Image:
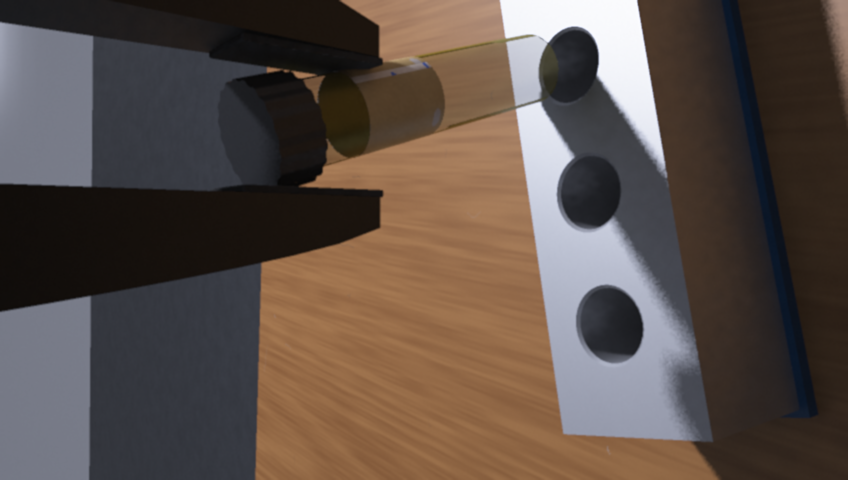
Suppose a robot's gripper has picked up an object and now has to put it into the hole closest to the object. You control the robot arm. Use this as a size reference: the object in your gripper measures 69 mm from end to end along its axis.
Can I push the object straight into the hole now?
Not yet. Swing the object's back end 16° up in the image and 8° farther from the camera, pivoting on its tip. Shift the object 1.9 mm up in the image and 4.3 mm closer to the camera. Then guide it straight in.

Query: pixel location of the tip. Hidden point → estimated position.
[533, 68]

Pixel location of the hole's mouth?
[567, 66]

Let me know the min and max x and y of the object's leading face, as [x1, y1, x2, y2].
[509, 36, 558, 98]

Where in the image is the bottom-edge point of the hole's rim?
[558, 101]

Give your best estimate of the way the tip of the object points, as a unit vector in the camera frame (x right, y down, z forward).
[0.73, -0.31, 0.61]

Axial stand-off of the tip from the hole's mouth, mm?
5.7 mm

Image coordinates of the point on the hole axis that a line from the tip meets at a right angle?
[549, 62]

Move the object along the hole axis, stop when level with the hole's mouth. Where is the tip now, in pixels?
[551, 72]
